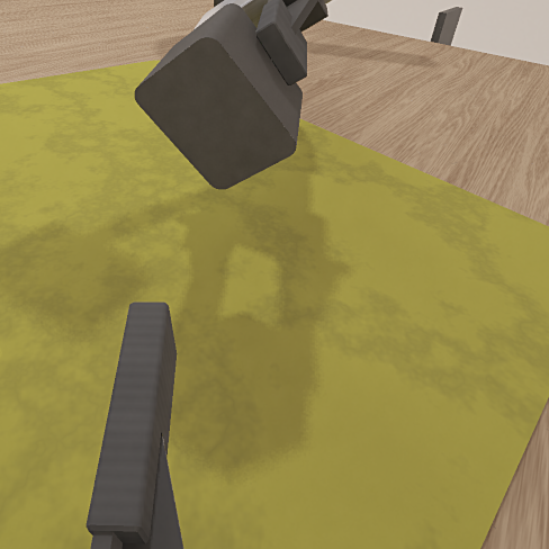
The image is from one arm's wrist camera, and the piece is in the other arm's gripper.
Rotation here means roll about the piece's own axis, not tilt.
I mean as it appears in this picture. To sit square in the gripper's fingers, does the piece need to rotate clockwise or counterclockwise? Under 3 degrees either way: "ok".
Clockwise

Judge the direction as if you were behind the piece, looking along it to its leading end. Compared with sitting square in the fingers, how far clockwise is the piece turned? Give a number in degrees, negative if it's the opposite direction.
4
